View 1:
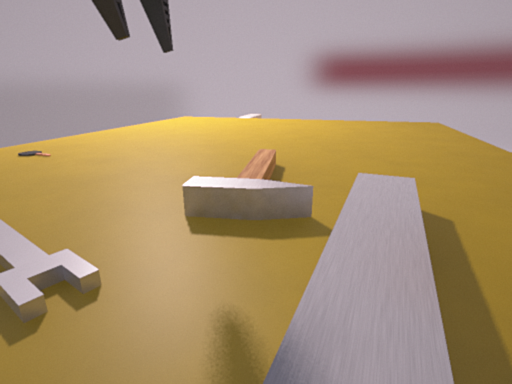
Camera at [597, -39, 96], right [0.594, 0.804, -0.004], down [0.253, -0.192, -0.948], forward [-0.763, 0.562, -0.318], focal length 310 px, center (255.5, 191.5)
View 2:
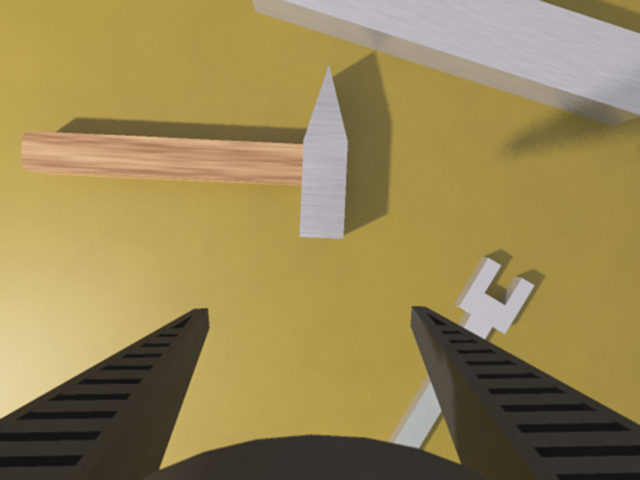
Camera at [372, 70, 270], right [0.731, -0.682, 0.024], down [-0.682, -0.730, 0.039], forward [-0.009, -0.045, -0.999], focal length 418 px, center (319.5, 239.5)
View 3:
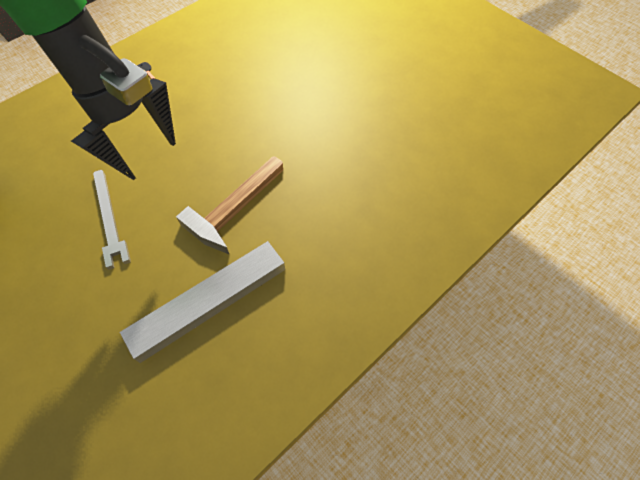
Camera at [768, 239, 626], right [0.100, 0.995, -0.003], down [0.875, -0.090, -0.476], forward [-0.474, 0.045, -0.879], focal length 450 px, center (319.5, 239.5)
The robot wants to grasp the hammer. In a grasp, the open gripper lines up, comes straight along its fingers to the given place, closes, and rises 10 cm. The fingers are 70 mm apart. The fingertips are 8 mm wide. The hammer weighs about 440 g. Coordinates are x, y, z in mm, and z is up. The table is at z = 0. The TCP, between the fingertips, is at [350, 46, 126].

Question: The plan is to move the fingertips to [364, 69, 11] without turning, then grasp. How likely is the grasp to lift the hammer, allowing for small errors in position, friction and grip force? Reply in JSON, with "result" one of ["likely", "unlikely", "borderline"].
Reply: {"result": "borderline"}

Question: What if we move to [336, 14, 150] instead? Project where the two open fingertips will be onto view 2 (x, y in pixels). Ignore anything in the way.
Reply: [230, 448] and [469, 444]

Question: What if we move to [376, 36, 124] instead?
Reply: [284, 287] and [483, 285]

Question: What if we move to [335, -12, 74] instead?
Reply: [297, 404] and [444, 401]

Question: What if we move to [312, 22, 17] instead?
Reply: [234, 348] and [349, 347]

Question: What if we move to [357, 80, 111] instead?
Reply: [170, 232] and [355, 231]

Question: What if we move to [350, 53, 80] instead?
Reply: [222, 284] and [376, 282]

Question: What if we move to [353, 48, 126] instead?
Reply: [211, 307] and [413, 305]
